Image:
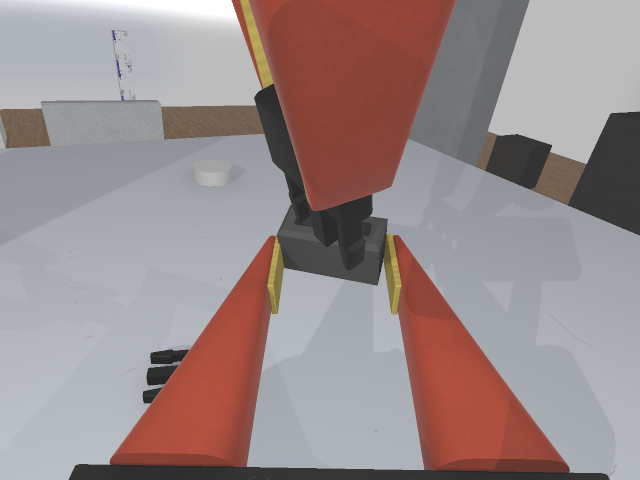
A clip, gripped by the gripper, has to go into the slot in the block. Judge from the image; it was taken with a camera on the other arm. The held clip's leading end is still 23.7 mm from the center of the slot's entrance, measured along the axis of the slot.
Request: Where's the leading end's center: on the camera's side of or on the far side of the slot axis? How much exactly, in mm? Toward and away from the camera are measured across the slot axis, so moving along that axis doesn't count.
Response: camera's side, 27.6 mm
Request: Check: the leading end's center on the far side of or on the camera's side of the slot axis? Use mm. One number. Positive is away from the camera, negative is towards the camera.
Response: -27.6
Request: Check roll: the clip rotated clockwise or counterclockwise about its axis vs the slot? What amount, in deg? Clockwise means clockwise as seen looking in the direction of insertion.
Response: clockwise, 37.8°
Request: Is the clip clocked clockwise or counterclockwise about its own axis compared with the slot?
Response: clockwise
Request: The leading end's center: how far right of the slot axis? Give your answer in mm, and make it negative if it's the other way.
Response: -1.8
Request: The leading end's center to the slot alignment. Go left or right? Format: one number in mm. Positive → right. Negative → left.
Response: 1.8
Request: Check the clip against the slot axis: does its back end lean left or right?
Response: left
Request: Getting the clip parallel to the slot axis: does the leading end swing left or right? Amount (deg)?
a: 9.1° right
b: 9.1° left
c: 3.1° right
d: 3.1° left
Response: d
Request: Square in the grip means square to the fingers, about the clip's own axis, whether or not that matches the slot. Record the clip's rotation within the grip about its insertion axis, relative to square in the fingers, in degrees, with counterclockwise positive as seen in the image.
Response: +19.1°
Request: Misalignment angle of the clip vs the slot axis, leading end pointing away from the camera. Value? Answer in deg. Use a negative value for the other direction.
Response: 4.2
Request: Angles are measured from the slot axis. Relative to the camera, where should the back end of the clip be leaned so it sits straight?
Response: Away from the camera
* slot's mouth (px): (332,223)
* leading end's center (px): (328,237)
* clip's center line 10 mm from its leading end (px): (324,216)
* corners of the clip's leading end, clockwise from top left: (295,217), (310,207), (365,259), (348,271)
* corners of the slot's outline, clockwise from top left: (298,212), (372,223), (369,236), (293,224)
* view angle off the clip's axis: 37.2°
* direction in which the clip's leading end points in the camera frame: [0.12, 0.59, 0.80]
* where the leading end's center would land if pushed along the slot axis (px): (332,282)
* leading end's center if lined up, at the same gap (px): (329,177)
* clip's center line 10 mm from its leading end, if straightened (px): (326,213)
